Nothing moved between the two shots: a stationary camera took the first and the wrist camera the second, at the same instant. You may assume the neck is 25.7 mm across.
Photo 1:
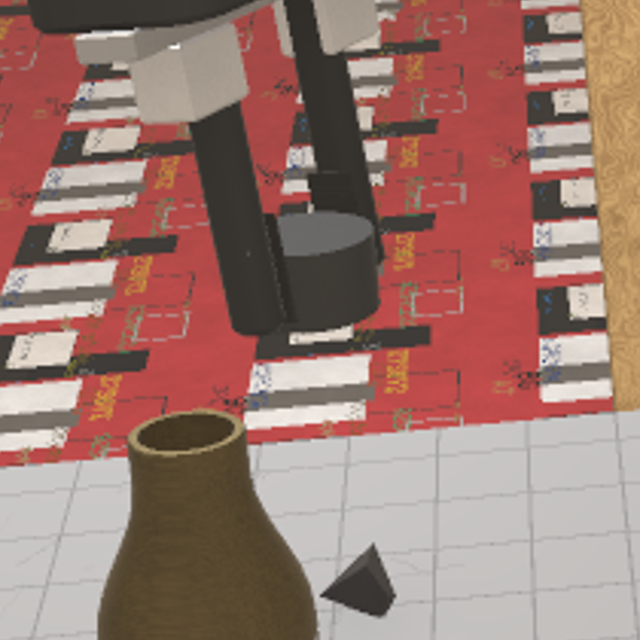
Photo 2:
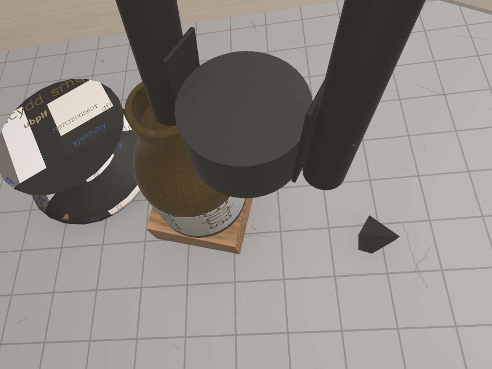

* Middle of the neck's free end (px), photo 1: [186, 432]
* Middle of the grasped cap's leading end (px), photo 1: [311, 310]
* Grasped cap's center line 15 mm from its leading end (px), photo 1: [305, 247]
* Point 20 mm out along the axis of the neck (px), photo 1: [176, 346]
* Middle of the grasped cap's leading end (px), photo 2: [247, 145]
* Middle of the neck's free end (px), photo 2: [161, 103]
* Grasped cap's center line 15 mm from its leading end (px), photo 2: [243, 113]
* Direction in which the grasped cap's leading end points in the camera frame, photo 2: [0.05, 0.40, 0.92]
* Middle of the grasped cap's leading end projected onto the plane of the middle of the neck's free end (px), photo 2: [249, 170]
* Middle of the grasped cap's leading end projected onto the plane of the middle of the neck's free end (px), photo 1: [318, 374]
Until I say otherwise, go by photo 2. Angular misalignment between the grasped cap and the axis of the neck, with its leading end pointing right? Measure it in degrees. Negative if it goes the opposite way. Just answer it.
-0.2
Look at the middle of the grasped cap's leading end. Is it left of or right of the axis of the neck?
Right
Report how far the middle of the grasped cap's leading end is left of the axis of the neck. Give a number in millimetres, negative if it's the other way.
-20.9
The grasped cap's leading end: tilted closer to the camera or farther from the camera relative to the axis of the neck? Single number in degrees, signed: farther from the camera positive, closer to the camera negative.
-0.2
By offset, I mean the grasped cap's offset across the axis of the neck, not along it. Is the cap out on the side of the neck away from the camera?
No
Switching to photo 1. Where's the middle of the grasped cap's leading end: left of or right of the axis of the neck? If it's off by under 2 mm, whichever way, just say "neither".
Right
